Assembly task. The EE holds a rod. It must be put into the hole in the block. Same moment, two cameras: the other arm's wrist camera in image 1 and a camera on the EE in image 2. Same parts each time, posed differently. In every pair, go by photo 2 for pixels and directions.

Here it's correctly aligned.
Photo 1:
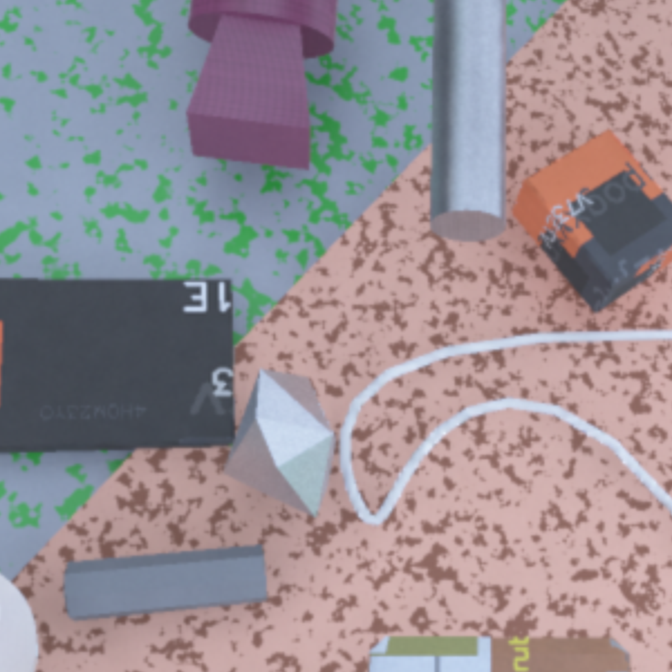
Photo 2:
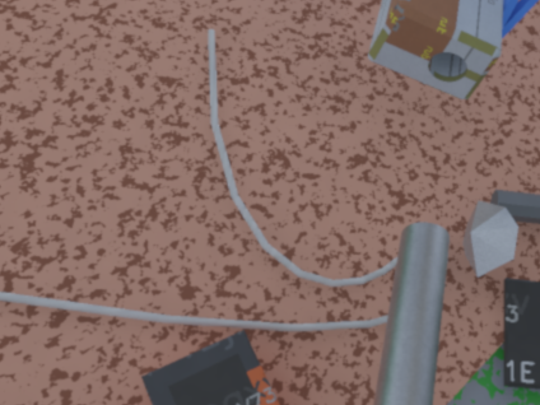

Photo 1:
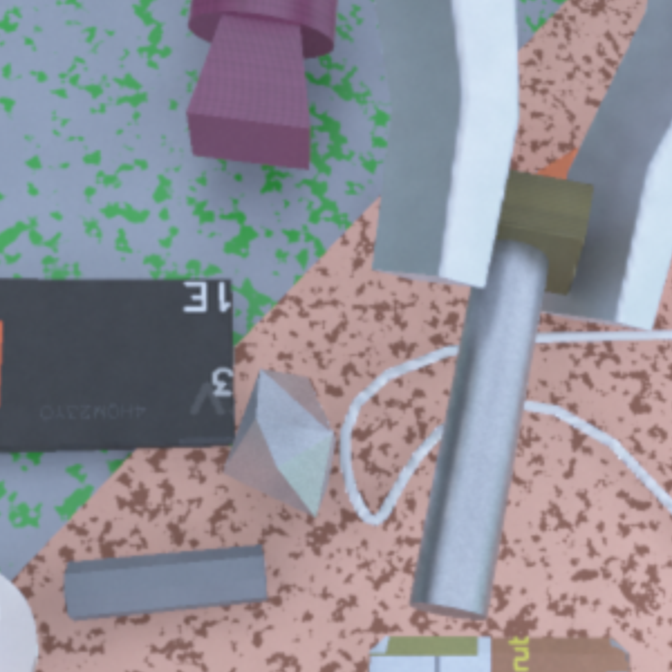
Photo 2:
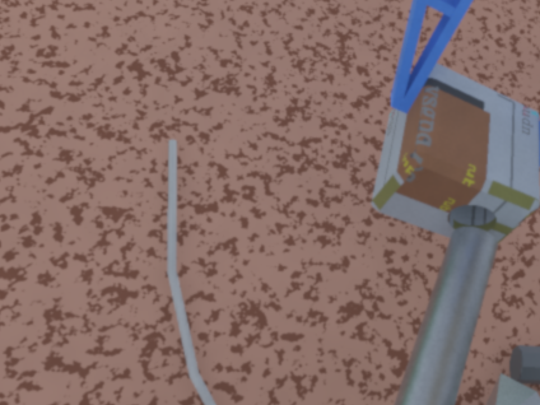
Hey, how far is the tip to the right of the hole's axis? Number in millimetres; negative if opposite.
1
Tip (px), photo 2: (474, 241)
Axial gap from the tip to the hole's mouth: 4 mm

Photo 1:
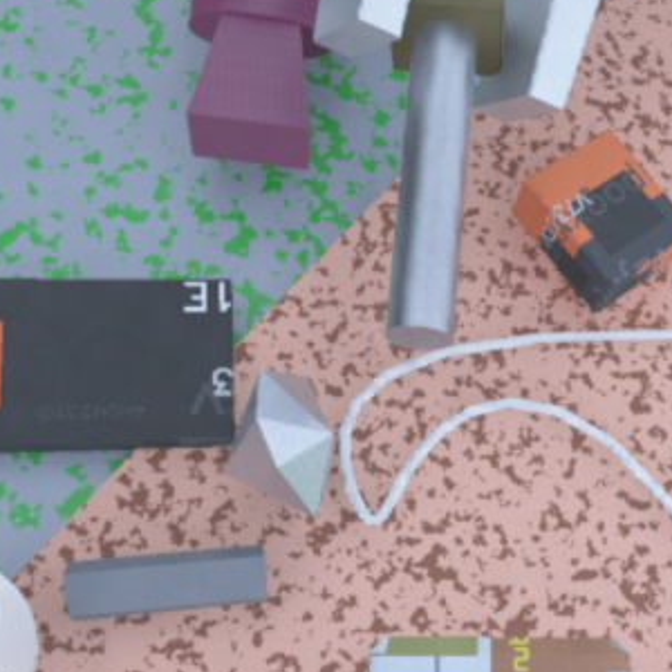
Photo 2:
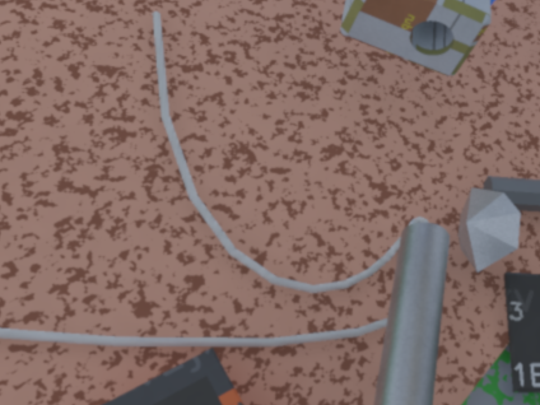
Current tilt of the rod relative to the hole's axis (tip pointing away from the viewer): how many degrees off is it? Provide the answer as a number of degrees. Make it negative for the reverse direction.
-1
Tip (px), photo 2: (425, 236)
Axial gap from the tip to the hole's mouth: 53 mm

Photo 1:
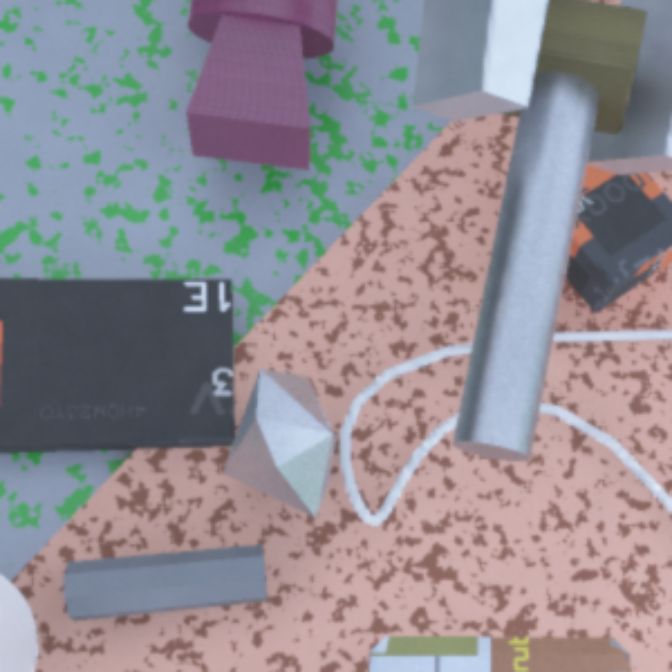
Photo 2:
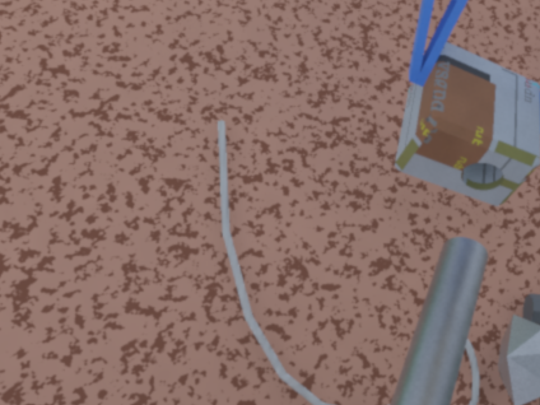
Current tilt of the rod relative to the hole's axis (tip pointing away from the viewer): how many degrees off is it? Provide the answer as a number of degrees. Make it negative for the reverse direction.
6
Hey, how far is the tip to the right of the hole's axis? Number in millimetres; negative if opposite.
-3
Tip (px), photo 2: (465, 253)
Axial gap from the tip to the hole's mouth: 28 mm
